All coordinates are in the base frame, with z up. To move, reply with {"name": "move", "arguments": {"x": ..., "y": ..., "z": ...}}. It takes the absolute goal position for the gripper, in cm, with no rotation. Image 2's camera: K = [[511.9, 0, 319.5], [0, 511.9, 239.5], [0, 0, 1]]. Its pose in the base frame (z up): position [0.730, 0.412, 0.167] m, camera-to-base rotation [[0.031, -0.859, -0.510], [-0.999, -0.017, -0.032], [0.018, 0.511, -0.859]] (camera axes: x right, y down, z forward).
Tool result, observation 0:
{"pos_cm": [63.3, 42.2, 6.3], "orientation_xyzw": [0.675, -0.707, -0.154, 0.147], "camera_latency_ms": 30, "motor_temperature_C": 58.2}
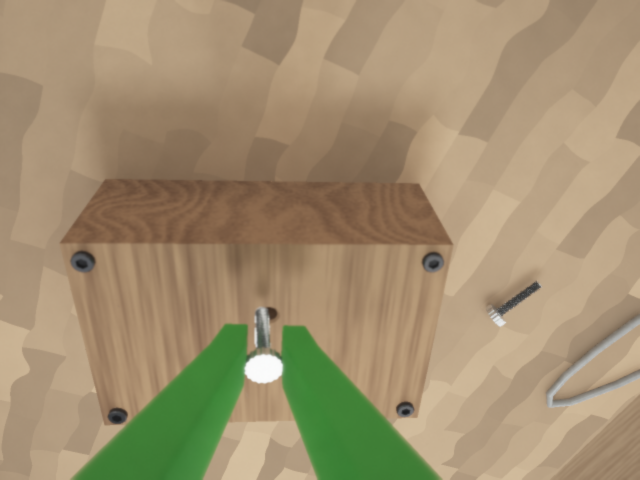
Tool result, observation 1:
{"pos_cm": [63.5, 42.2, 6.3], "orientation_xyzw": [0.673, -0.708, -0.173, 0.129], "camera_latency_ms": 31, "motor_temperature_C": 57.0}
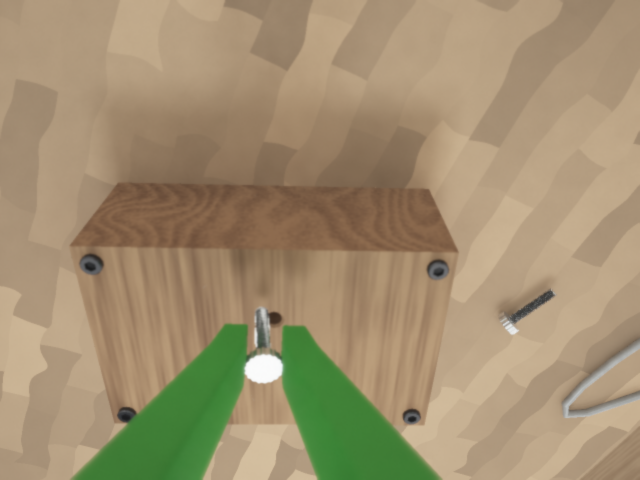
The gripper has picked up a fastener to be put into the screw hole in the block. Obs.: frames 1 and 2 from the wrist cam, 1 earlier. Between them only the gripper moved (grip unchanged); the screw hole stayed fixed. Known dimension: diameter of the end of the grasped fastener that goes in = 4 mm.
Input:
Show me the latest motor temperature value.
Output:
57.0 C
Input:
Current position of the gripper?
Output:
[63.5, 42.2, 6.3]
